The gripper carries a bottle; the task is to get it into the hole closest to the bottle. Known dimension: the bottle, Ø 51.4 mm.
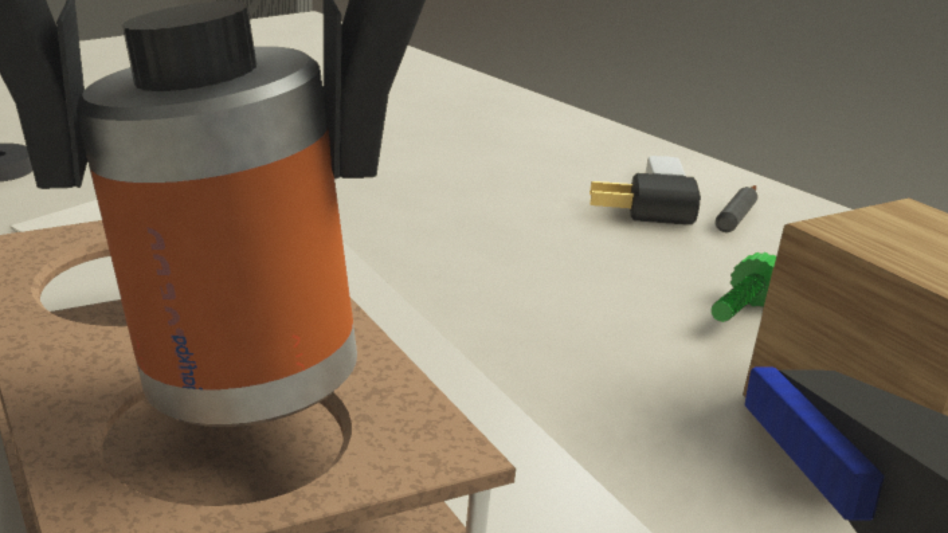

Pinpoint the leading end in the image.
[251, 374]
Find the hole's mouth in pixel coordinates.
[222, 425]
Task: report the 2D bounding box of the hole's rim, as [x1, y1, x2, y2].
[100, 364, 343, 500]
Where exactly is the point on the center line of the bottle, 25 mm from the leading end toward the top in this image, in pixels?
[233, 278]
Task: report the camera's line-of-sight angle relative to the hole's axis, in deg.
56
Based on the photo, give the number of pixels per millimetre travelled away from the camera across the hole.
2.3
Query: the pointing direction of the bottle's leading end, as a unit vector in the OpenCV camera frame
[0.14, 0.87, 0.47]
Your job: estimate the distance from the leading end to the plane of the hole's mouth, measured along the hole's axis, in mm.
12.3
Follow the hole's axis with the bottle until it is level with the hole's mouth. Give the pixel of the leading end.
[252, 416]
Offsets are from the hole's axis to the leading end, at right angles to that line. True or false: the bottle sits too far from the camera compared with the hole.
True
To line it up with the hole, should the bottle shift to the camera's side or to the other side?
the camera's side
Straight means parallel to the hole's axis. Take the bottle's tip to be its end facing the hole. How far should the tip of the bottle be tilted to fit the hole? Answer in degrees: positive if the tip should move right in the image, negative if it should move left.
-8°
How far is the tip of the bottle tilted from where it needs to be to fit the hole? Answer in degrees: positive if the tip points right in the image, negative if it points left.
+8°
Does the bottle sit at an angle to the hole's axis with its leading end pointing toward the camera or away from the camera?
toward
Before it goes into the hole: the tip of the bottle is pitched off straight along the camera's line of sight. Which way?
Toward the lens
